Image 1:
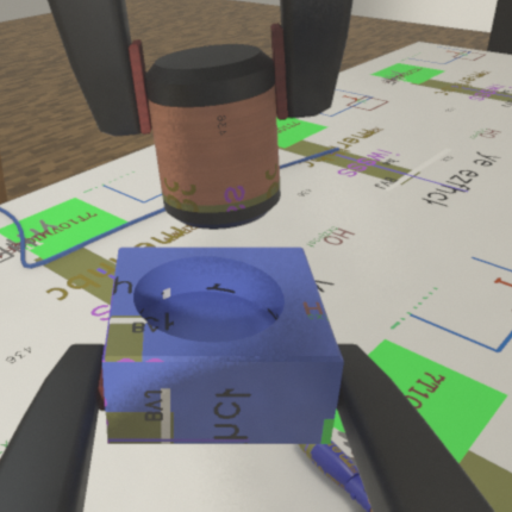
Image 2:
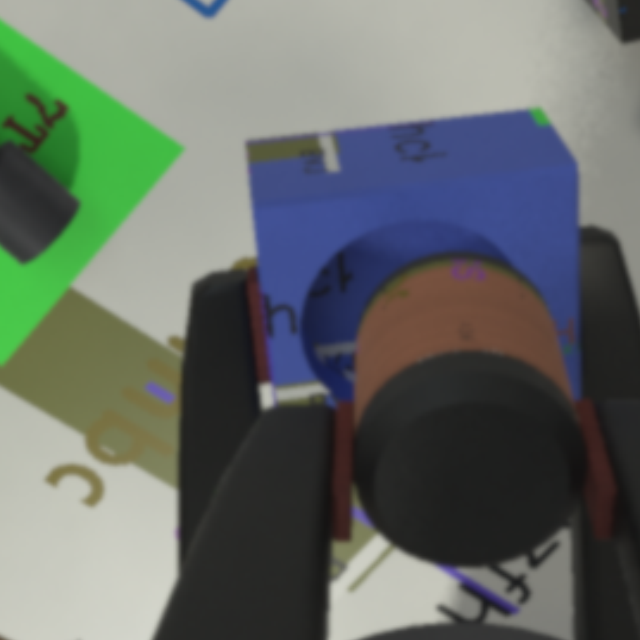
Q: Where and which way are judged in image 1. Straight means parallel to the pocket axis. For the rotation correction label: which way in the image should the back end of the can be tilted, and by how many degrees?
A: Right, 7.4°
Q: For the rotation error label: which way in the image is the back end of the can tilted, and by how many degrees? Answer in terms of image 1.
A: Left, 7.4°
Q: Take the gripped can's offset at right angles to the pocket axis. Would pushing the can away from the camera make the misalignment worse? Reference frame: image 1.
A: Yes
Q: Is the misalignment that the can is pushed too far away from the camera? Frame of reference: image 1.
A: Yes
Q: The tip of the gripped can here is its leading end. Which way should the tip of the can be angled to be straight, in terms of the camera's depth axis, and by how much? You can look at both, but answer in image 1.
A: Away from the camera, 1.9°
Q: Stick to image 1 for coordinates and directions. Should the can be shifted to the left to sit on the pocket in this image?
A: Yes
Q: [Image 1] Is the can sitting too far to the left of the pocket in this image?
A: No
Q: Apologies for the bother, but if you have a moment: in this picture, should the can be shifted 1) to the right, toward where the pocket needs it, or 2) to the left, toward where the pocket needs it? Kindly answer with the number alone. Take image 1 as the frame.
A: 2
